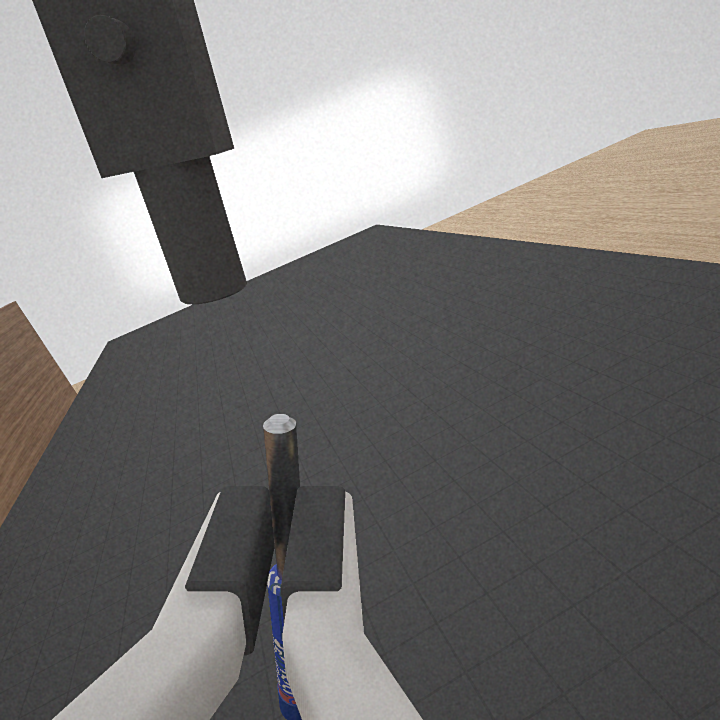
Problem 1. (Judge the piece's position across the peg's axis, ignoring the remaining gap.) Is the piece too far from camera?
No

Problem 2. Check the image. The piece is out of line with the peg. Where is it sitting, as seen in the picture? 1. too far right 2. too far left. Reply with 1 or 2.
2

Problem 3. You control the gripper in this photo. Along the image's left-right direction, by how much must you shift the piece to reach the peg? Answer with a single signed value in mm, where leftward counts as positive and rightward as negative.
-8 mm

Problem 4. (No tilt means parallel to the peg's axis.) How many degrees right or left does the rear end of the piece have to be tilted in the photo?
11° right.

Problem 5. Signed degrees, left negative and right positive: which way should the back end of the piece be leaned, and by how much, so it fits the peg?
+11°
